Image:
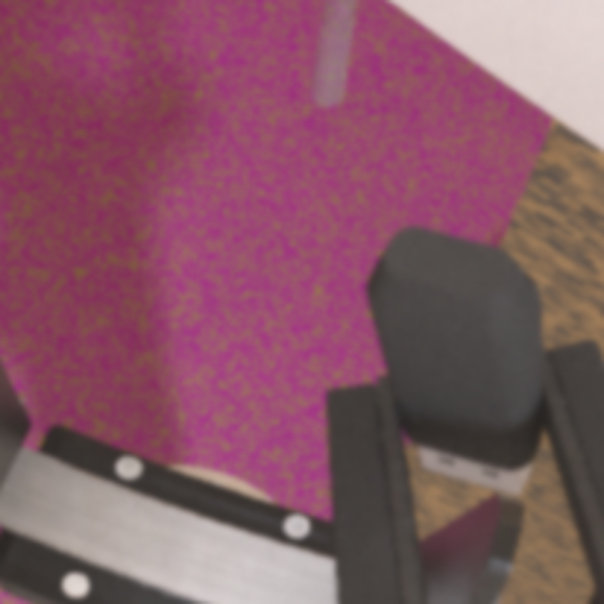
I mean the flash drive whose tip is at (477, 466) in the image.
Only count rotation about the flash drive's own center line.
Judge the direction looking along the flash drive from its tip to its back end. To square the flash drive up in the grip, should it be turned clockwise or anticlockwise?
clockwise
